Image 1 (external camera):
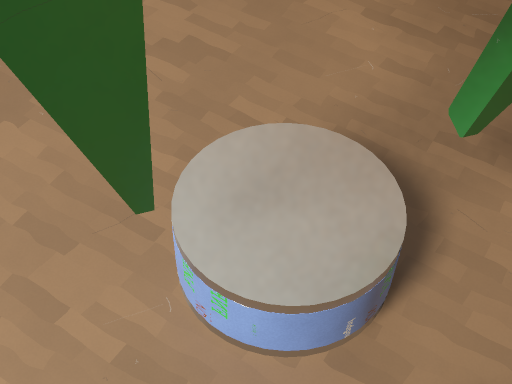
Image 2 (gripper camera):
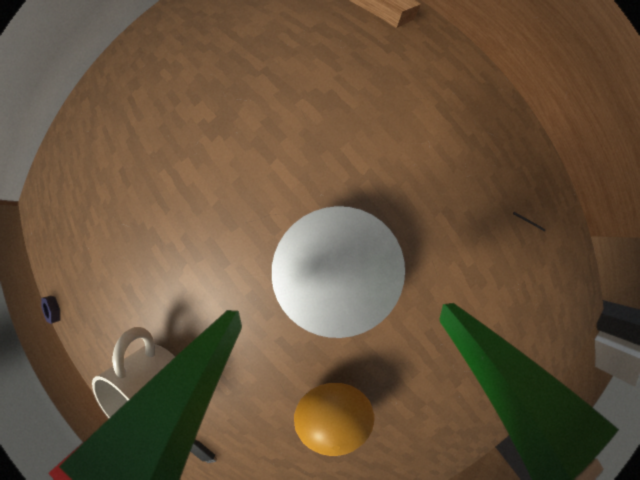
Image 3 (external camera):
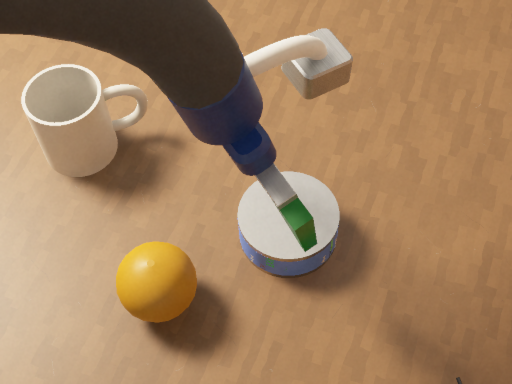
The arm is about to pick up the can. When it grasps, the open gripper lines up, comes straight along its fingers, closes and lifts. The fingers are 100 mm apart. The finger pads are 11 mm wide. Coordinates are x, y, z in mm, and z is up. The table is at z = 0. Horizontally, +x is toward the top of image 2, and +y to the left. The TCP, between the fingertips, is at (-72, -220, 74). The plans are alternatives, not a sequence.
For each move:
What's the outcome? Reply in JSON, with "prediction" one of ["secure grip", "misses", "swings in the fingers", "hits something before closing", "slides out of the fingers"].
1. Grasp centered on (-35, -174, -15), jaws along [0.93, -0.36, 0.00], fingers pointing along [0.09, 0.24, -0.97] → {"prediction": "hits something before closing"}
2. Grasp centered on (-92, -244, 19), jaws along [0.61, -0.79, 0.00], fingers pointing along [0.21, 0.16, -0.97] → {"prediction": "slides out of the fingers"}
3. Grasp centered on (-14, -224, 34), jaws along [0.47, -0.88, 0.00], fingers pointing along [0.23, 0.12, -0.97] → {"prediction": "hits something before closing"}
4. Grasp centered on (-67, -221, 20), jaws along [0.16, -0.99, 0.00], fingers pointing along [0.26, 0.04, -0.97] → {"prediction": "secure grip"}
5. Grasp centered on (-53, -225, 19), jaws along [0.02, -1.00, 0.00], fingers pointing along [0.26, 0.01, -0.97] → {"prediction": "secure grip"}
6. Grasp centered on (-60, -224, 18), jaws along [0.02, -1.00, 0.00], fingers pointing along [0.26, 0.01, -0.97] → {"prediction": "secure grip"}
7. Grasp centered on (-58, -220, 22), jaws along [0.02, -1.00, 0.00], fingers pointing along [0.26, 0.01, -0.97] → {"prediction": "secure grip"}
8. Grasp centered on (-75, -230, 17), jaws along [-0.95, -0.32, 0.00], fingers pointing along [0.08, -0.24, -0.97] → {"prediction": "hits something before closing"}
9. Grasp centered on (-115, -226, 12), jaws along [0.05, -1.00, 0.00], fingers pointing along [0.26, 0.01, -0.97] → {"prediction": "misses"}
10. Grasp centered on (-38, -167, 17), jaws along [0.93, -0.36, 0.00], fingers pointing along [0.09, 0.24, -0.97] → {"prediction": "misses"}
